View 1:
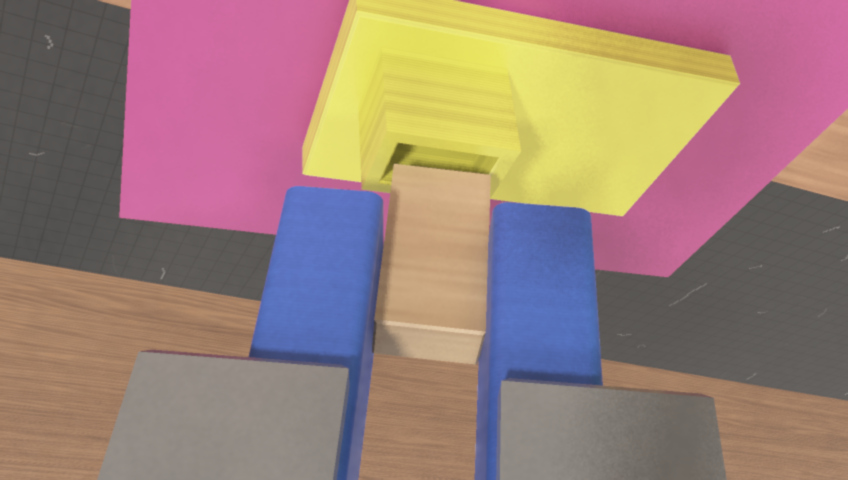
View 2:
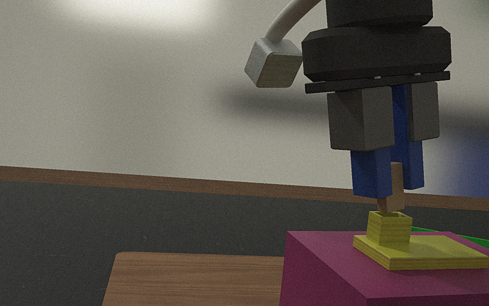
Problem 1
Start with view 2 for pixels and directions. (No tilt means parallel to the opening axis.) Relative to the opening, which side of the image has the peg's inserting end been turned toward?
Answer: Right
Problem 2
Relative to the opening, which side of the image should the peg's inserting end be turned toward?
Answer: Left
